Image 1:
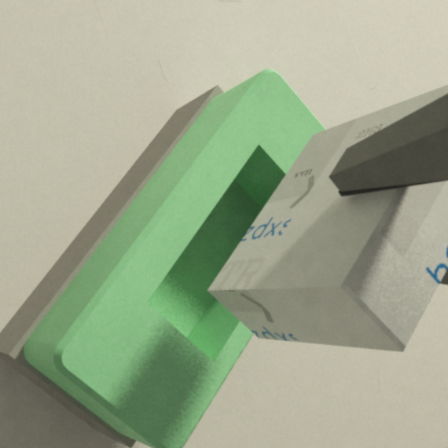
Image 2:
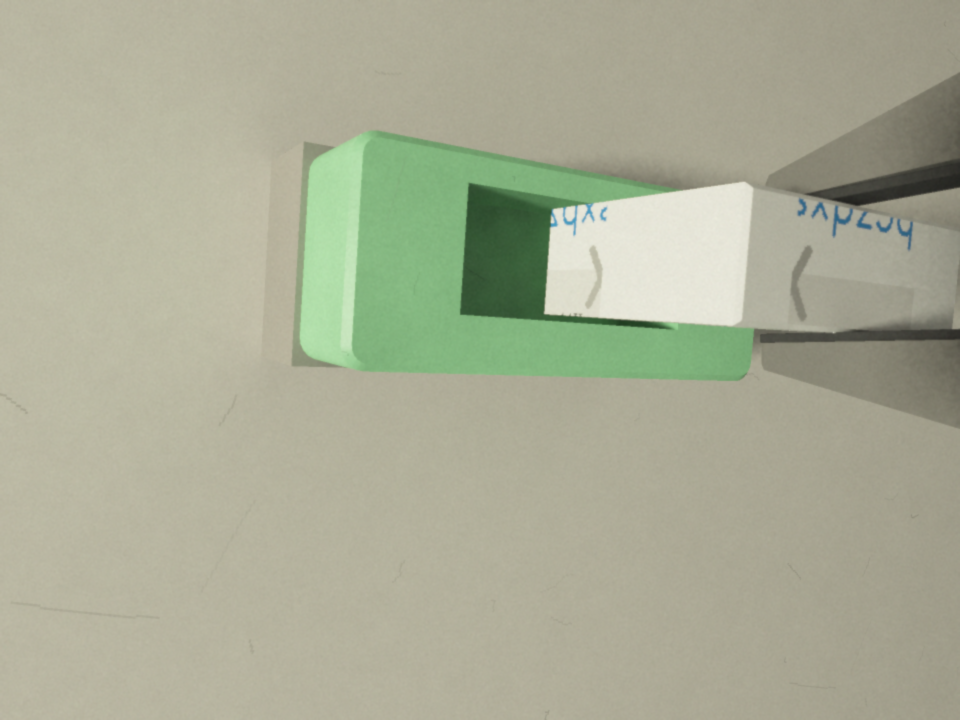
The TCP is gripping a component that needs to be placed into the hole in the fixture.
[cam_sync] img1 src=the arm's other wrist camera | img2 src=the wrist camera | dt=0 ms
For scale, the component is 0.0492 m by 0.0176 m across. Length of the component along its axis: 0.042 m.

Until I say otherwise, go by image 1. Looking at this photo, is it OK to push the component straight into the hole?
Yes. It's lined up and straight, so guide it straight in.
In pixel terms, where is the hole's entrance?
[237, 249]
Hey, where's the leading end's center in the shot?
[284, 233]
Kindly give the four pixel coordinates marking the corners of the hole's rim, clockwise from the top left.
[258, 144], [313, 205], [214, 361], [146, 302]
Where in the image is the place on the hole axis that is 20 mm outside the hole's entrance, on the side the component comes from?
[285, 242]
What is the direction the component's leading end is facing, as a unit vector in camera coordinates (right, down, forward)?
[-0.43, 0.03, 0.90]
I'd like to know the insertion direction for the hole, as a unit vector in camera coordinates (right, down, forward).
[-0.45, 0.04, 0.89]
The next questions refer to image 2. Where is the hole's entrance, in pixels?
[582, 263]
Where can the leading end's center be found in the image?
[653, 274]
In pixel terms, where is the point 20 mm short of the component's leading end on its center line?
[739, 273]
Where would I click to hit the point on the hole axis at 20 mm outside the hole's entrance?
[646, 259]
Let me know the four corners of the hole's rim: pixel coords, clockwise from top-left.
[468, 182], [686, 219], [677, 330], [459, 314]
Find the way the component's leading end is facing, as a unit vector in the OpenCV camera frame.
[-0.51, -0.08, 0.86]
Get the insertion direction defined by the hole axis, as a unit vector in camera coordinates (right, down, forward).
[-0.49, -0.07, 0.87]
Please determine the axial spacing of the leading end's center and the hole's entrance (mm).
22.4 mm
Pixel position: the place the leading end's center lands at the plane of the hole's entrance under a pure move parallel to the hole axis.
[581, 276]
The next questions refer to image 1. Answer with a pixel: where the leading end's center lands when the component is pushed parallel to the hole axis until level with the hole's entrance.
[230, 242]
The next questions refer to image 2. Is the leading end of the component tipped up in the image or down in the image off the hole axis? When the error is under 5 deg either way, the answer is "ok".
ok
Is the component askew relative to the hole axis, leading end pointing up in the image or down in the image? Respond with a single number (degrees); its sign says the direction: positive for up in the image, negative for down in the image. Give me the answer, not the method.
1
